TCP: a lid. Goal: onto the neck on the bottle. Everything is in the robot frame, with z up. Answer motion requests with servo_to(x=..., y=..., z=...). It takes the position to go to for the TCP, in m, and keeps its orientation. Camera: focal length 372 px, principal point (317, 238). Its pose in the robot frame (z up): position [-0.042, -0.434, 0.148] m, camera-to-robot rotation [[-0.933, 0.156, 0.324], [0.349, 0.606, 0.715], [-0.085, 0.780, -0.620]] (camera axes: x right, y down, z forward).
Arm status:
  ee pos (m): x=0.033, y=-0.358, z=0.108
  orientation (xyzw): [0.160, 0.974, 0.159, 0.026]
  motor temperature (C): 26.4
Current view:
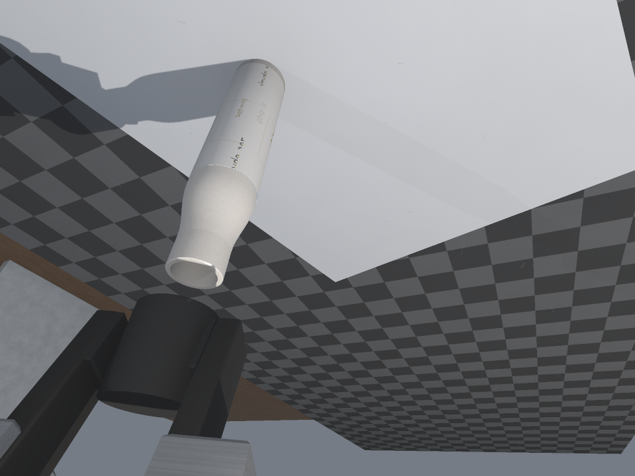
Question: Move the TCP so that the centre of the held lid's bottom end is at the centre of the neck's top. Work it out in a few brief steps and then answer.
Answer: Now at x=0.033, y=-0.358, z=0.108
Move by x=0.000, y=0.001, z=-0.014
x: 0.033 + 0.000 = 0.033
y: -0.358 + 0.001 = -0.357
z: 0.108 - 0.014 = 0.094
=> servo_to(x=0.033, y=-0.357, z=0.094)
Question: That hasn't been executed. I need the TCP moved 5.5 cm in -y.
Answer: servo_to(x=0.033, y=-0.413, z=0.108)
